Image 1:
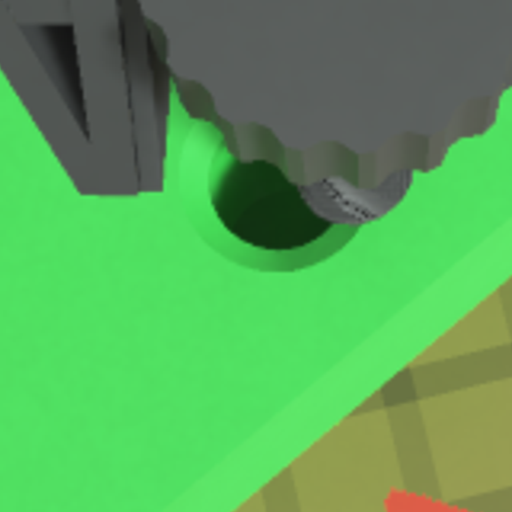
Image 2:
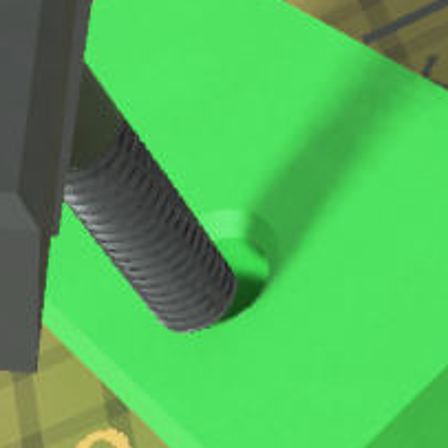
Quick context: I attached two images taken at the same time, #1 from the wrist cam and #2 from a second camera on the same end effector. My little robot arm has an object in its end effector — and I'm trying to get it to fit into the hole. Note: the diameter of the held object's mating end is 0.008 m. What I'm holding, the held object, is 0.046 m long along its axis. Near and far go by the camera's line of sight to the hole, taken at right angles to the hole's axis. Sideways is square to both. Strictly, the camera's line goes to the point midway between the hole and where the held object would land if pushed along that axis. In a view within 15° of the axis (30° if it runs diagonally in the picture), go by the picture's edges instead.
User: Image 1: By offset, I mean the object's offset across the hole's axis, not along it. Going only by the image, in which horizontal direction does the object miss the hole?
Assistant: Rightward
